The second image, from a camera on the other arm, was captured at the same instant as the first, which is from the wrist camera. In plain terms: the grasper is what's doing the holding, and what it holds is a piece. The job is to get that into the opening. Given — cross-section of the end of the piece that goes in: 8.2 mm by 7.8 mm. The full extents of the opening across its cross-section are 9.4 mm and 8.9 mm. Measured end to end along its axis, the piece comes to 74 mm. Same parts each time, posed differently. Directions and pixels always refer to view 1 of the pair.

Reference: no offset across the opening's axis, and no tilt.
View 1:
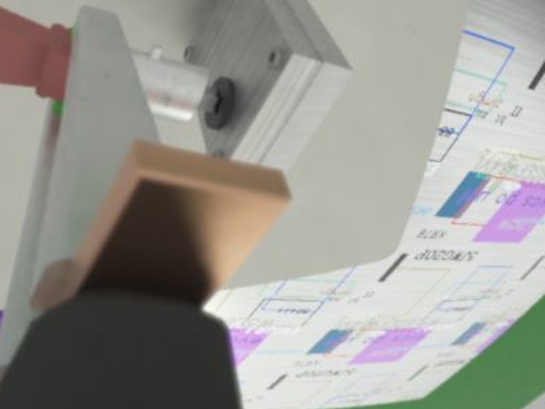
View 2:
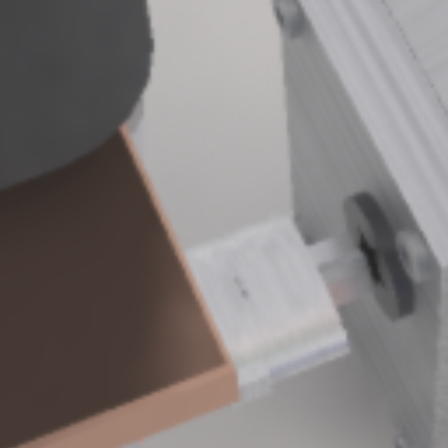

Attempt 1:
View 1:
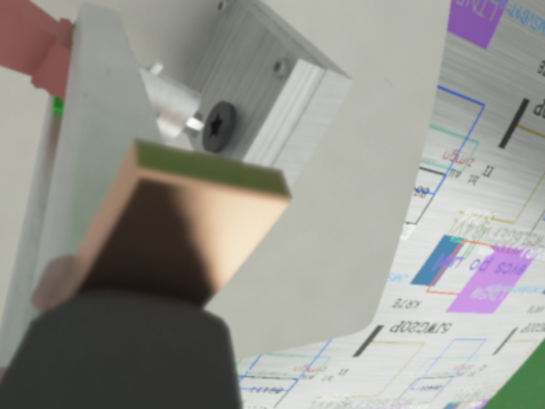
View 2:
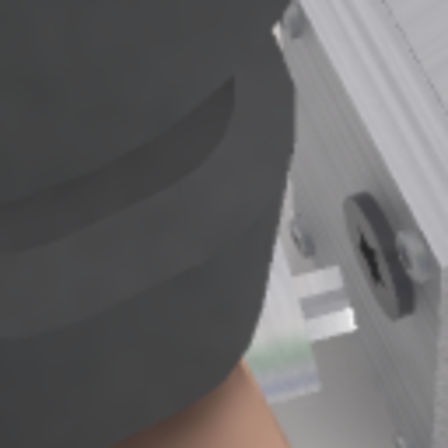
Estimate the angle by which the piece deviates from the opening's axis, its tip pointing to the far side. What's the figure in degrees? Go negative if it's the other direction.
3

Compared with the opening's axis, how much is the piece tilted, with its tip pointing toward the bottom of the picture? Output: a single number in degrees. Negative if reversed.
7

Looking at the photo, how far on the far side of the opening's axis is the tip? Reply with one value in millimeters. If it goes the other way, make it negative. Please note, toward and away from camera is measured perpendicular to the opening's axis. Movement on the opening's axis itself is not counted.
2
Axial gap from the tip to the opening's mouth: 5 mm

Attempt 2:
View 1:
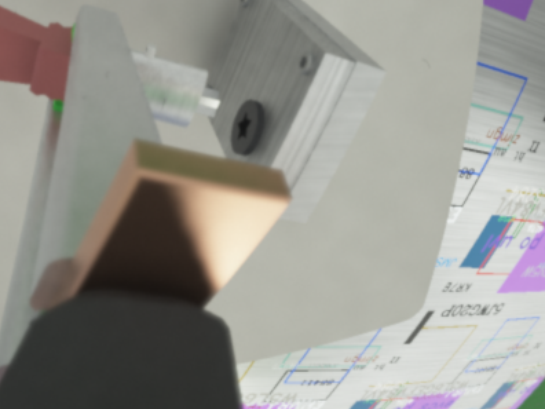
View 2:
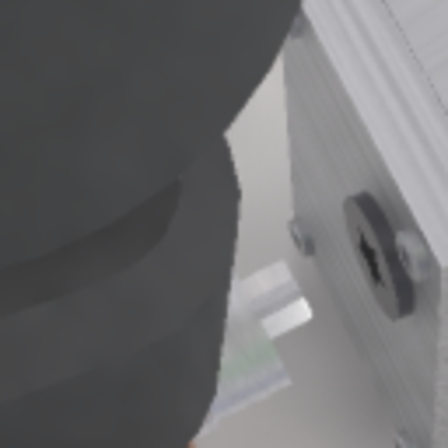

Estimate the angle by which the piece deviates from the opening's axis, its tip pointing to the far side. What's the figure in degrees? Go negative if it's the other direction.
-8

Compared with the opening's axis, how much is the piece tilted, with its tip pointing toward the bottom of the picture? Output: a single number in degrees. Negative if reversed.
1

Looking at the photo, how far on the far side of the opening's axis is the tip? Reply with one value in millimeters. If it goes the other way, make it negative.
3
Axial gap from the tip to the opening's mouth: 9 mm

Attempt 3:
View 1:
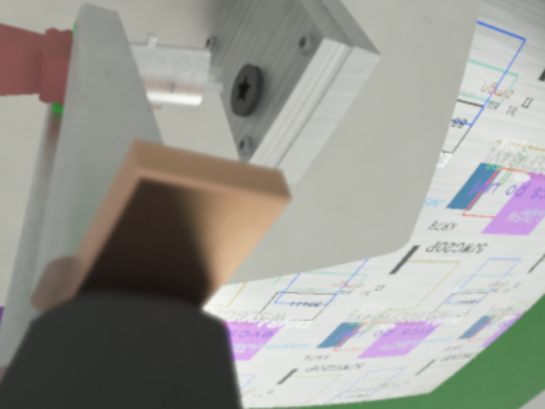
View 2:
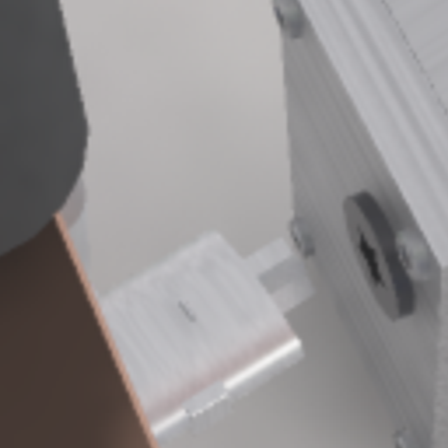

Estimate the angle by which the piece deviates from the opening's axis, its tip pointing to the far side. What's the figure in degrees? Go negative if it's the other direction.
-6

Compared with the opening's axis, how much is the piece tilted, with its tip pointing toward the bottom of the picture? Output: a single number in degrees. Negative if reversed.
-9

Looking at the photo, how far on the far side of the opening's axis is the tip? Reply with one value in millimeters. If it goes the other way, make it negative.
-2
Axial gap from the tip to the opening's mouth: 9 mm

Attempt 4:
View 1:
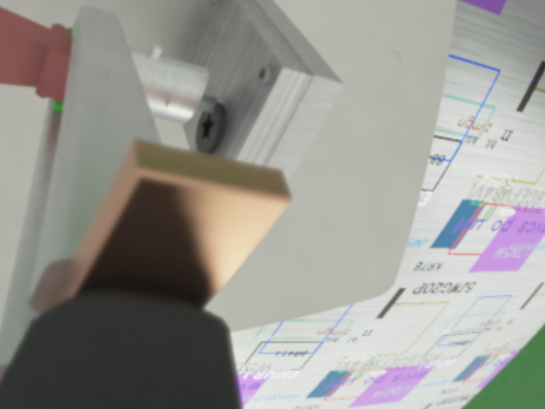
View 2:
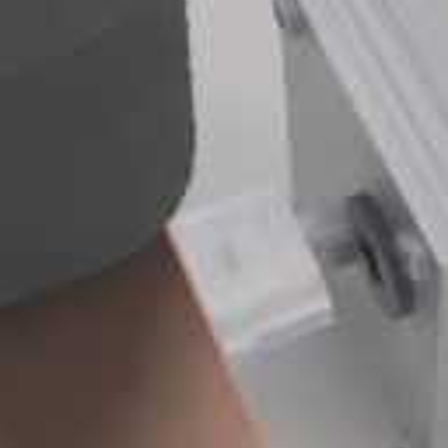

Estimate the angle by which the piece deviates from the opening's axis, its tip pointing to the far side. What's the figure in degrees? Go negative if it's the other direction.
0

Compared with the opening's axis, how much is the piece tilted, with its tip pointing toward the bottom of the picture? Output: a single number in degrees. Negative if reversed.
0

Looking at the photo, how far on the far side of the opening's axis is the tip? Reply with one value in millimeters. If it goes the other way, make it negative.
0
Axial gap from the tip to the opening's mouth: 0 mm

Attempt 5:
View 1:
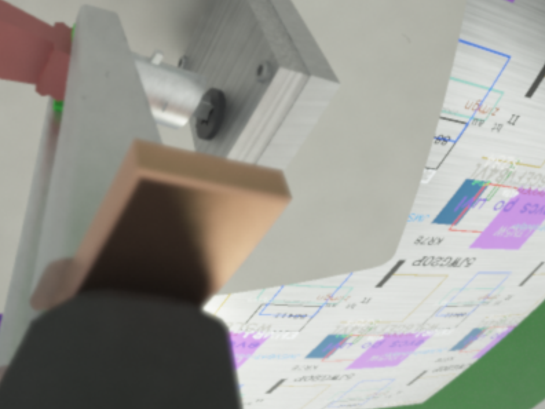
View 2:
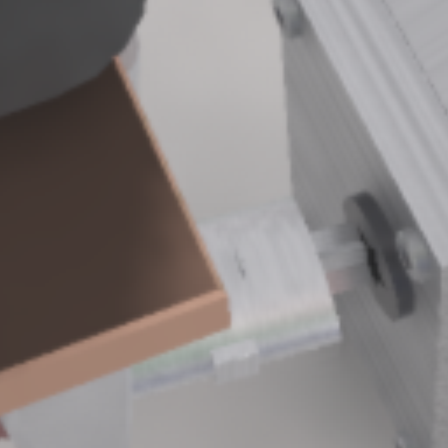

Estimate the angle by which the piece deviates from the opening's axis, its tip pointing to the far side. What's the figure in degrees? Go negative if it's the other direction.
5

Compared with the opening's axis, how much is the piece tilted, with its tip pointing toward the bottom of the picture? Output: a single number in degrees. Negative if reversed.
3

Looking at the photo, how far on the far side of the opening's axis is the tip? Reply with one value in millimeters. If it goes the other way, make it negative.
0
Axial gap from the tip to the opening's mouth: 1 mm
